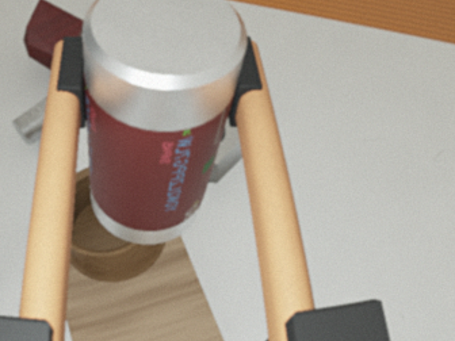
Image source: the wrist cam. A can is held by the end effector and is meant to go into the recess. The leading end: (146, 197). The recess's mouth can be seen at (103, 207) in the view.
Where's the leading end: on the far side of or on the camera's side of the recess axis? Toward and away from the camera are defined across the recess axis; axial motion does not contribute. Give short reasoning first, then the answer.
Leading end at (146, 197), recess at (103, 207)
Gap along the axis ≈ 36.4 mm
Pushed straight in, it lands at (155, 237)
Its miss has a component of 44.5 px towards the camera
Scale that way ≈ 2.01 px/mm
Offset = 44.5 / 2.01 = 22.1 mm
So: camera's side
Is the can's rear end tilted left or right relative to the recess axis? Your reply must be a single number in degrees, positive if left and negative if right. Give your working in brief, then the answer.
Leading end at (146, 197)
50 mm back along its center line: (156, 112)
If it were straight, that would be at (126, 113)
The difference has a component of 28.5 px right
At about 3.5 px/mm, that's 28.5 / 3.5 = 8.1 mm
Its rear end leans asin(8.1 / 50) = 9° that way, so its leading end points left
So: -9
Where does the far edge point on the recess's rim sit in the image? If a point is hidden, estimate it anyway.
(92, 171)
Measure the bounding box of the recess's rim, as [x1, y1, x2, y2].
[58, 169, 148, 248]
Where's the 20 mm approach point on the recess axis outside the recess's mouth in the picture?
(94, 185)
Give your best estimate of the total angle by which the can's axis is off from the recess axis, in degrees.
10
